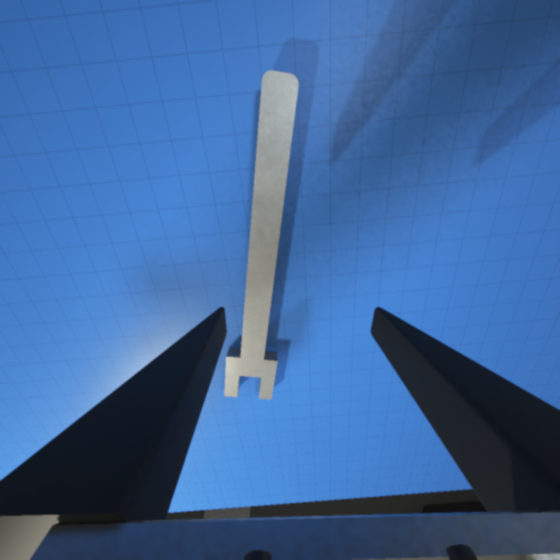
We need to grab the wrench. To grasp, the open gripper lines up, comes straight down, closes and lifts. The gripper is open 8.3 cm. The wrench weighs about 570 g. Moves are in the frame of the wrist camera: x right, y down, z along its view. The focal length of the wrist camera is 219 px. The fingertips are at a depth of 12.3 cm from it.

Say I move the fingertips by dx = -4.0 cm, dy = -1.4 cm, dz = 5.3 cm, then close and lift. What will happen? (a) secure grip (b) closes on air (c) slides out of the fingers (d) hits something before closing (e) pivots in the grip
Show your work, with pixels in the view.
Open fingertips: [192, 290] and [296, 290]
Their height above the table: 0.8 cm
Way in: clear.
The fingers overlap it by 0.4 cm from their tips.
Width at the pads: 2.1 cm
Once gripped, the pads press on it head-on.
Weight: about 570 g
Center of mass: [259, 289], 0.1 cm horizontally from the middle of where it's gripped
The pads can hold that.
Answer: a

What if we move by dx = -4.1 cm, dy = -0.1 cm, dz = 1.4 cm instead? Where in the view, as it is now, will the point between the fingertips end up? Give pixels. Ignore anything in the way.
[232, 313]
